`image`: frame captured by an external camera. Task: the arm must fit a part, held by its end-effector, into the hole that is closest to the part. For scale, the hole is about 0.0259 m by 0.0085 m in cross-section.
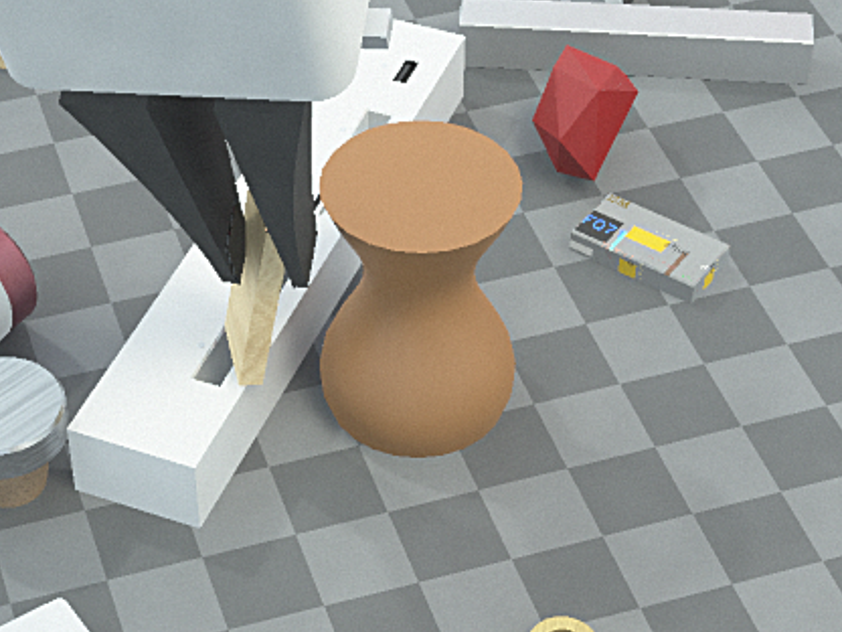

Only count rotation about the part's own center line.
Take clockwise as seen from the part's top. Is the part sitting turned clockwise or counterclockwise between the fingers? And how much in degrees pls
22° counterclockwise
